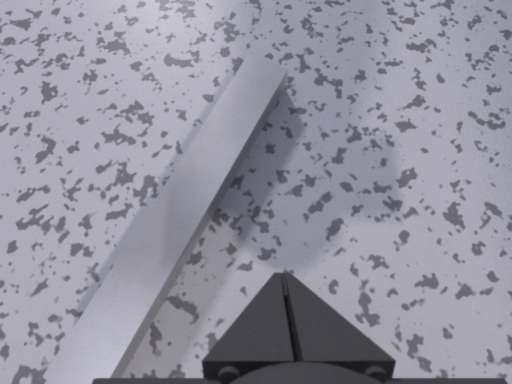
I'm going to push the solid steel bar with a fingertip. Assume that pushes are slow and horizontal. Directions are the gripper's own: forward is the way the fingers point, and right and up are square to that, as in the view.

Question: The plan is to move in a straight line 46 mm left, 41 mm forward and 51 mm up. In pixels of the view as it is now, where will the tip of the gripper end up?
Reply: [185, 146]

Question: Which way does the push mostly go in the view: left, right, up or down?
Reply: up

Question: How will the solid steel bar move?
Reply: It slides, and turns counterclockwise by about 15° (seen from above).
